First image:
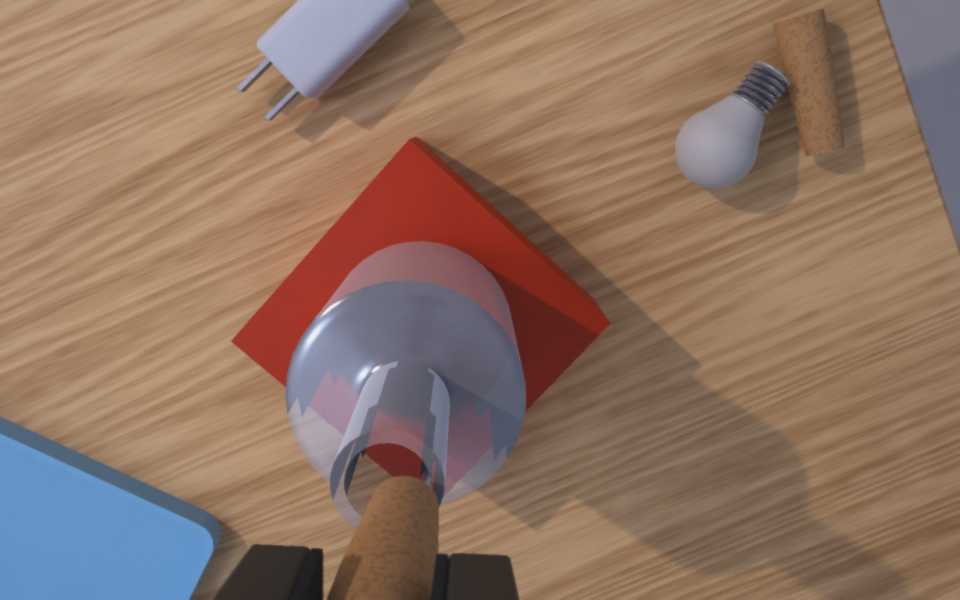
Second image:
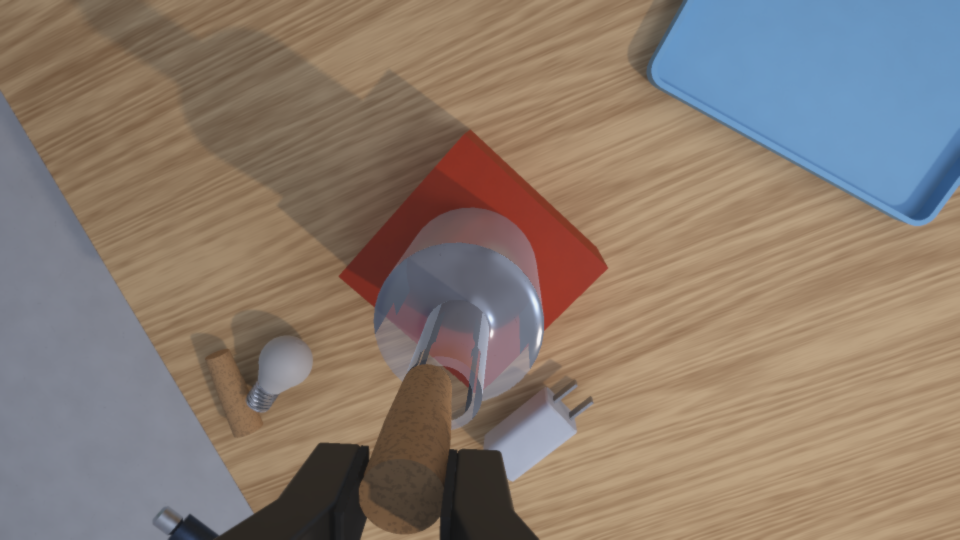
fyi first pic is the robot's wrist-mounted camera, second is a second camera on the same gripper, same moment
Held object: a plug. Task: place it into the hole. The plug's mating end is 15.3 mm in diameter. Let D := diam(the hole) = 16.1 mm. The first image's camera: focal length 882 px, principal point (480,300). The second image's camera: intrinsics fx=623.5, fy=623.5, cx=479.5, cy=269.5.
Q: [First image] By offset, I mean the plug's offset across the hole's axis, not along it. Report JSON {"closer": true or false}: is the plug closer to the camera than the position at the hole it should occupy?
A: {"closer": false}

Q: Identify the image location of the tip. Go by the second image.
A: (427,387)

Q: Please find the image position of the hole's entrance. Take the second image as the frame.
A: (441,394)

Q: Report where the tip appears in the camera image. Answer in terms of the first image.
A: (404,508)

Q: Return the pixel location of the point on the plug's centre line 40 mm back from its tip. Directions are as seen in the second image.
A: (406,478)

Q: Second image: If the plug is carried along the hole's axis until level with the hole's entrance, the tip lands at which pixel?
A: (428,381)

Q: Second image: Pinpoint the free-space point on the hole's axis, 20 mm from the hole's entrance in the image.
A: (432,433)

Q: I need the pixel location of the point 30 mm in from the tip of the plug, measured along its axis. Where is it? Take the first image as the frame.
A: (384,594)

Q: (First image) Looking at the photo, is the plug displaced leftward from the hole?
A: No

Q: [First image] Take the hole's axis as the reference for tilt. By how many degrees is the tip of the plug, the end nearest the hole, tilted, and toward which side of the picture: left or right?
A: 2° to the right

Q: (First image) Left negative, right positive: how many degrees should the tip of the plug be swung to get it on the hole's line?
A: -2°

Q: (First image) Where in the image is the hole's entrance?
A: (387,484)

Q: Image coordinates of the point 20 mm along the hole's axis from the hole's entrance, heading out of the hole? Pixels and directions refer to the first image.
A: (376,533)

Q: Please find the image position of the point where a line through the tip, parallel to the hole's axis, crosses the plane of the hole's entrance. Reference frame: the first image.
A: (405,501)

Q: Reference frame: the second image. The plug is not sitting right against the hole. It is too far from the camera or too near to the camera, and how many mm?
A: Too near to the camera, by 2 mm.

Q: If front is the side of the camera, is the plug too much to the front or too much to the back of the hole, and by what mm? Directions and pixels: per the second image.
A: Too much to the front, 2 mm.

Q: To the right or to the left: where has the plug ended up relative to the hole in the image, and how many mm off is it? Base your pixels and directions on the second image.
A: To the left, 4 mm

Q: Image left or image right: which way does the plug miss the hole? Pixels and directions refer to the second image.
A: Image left
